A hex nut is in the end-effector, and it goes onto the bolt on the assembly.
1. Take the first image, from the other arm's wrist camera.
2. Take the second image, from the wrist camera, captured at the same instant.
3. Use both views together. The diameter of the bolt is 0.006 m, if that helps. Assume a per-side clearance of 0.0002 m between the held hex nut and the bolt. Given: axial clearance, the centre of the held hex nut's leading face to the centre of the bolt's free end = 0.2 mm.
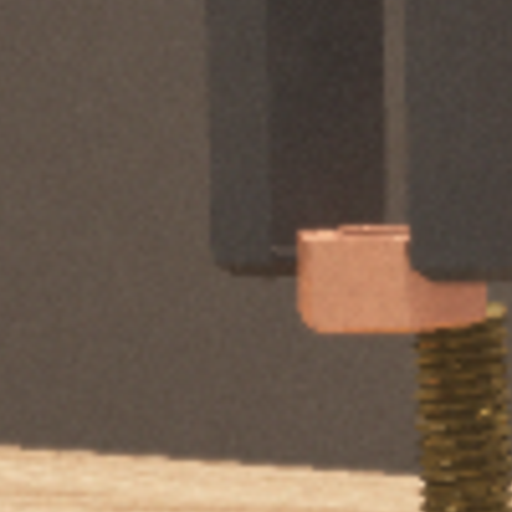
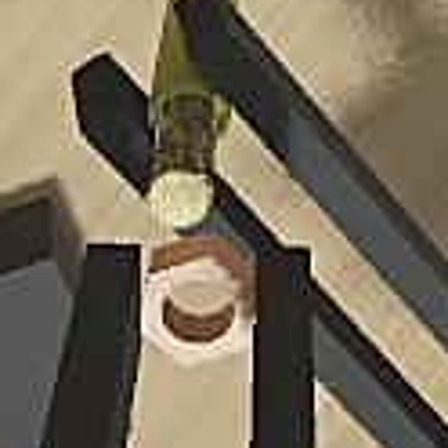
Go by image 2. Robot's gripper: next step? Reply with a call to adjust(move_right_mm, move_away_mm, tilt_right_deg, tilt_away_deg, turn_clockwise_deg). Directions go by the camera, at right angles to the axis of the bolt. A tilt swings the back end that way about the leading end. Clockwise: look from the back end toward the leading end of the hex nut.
adjust(-2.7, -7.9, 0, 0, 0)
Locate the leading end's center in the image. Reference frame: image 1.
(393, 322)
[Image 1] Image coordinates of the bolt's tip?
(458, 307)
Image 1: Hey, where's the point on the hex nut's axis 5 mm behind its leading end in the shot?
(388, 234)
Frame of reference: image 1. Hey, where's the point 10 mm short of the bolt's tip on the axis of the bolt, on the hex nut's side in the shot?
(450, 138)
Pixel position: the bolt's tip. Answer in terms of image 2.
(178, 200)
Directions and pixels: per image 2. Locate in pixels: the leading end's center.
(200, 283)
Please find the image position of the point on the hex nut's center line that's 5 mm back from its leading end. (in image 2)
(197, 311)
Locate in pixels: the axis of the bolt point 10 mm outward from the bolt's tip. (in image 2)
(172, 254)
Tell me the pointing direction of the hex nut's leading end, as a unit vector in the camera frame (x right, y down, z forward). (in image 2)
[-0.02, -0.35, 0.94]
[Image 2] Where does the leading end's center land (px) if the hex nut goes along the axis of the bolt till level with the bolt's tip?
(200, 282)
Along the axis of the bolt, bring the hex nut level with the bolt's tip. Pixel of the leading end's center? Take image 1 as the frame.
(393, 325)
